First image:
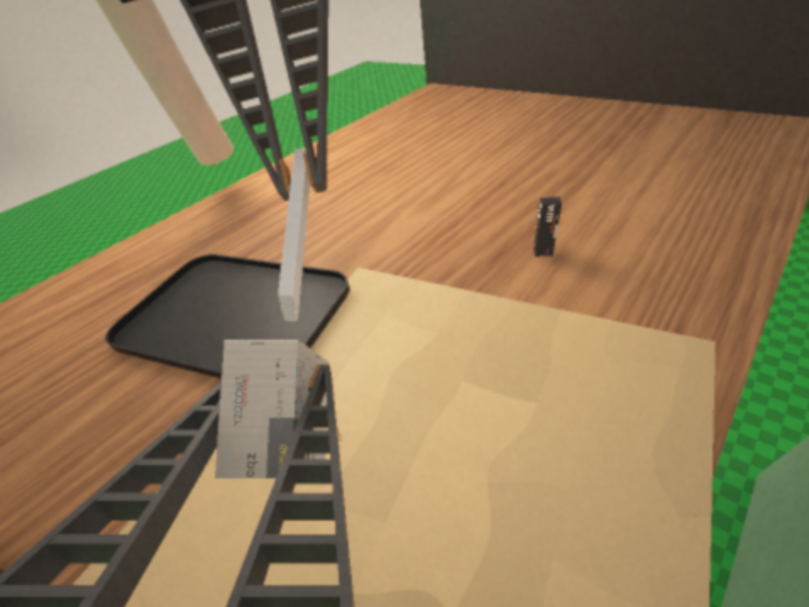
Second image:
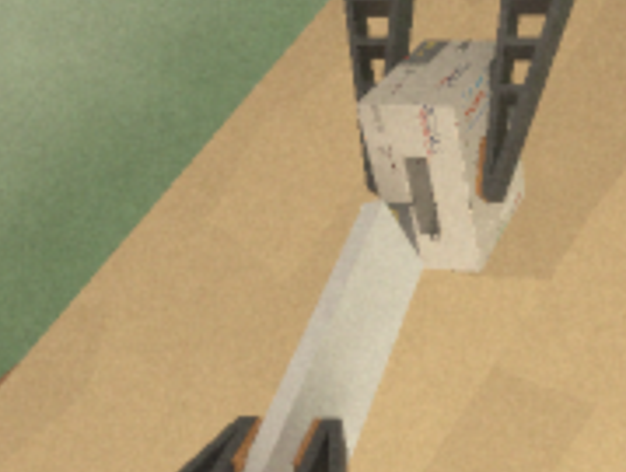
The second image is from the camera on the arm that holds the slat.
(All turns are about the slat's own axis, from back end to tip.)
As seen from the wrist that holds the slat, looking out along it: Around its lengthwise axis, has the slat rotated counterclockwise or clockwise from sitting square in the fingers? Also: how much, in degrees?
counterclockwise, 19°
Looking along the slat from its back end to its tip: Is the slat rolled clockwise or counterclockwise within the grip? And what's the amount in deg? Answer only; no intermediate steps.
counterclockwise, 19°
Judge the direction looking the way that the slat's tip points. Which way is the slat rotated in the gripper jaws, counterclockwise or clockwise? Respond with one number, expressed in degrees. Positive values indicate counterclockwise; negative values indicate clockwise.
19
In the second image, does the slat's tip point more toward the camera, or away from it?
away
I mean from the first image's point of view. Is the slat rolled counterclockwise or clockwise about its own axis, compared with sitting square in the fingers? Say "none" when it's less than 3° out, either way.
clockwise
